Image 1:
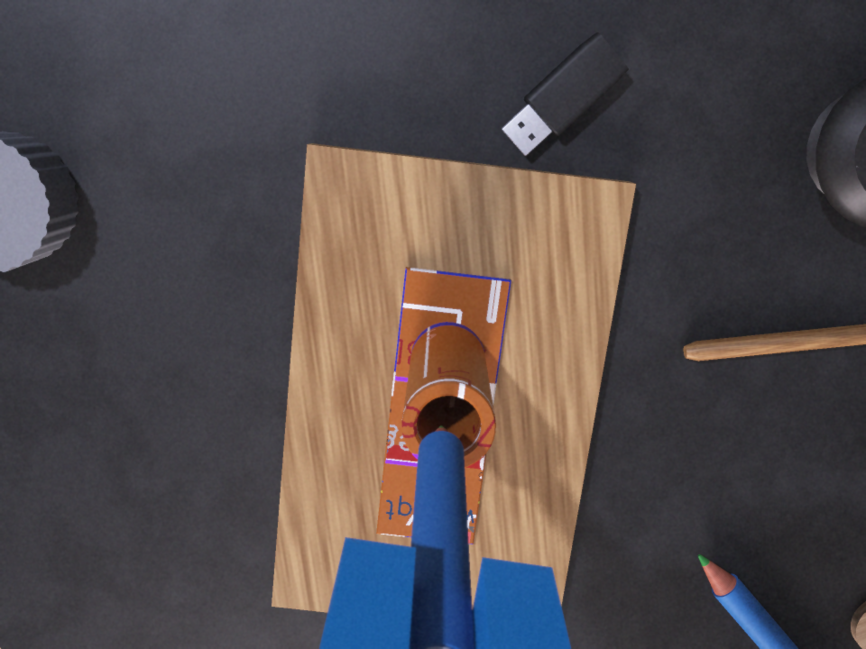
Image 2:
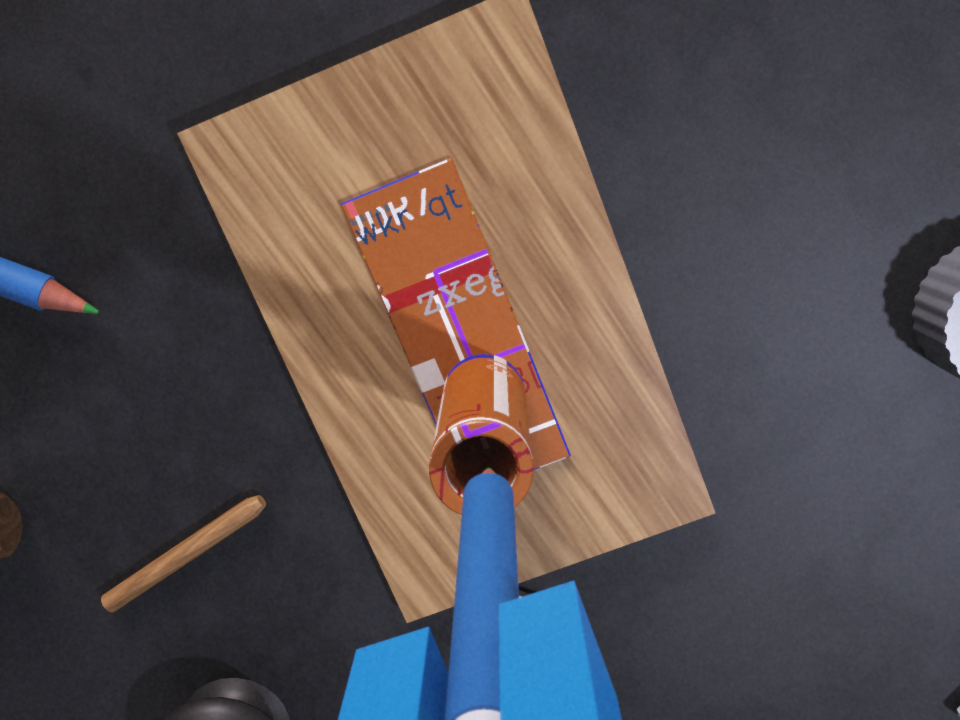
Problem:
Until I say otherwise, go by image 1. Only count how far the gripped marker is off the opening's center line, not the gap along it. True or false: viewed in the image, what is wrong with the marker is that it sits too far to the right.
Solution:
False

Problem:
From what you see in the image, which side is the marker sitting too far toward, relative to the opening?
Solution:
The left
